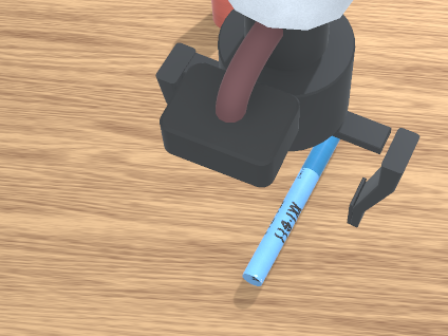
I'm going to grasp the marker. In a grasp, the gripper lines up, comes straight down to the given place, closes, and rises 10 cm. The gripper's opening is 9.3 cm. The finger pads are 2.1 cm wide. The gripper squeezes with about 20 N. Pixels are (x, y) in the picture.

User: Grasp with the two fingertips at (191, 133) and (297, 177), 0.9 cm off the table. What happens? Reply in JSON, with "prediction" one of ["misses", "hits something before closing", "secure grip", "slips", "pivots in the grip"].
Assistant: {"prediction": "hits something before closing"}
